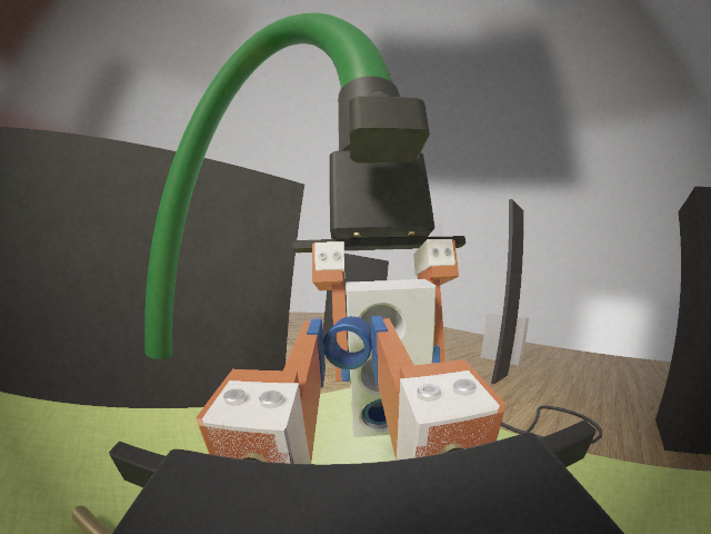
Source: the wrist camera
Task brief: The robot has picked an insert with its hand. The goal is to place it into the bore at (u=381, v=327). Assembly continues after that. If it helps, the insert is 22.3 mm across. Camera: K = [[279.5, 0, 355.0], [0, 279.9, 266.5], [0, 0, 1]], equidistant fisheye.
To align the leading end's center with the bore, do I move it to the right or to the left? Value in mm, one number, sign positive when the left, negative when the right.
-16.5
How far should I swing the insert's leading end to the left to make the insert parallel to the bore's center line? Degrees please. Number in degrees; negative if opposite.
9.0
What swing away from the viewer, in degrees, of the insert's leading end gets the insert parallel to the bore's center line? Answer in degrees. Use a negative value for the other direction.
-6.7
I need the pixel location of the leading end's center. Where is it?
x=352, y=337
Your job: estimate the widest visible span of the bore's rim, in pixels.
45 px
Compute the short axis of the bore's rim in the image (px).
41 px
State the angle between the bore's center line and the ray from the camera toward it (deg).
20.7 degrees
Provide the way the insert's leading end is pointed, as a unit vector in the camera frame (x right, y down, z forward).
[0.14, -0.04, 0.99]
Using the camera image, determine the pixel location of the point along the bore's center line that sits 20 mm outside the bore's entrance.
x=386, y=340
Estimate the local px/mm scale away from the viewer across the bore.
1.7
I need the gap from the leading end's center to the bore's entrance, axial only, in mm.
11.2 mm
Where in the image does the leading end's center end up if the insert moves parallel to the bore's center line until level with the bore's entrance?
x=351, y=329
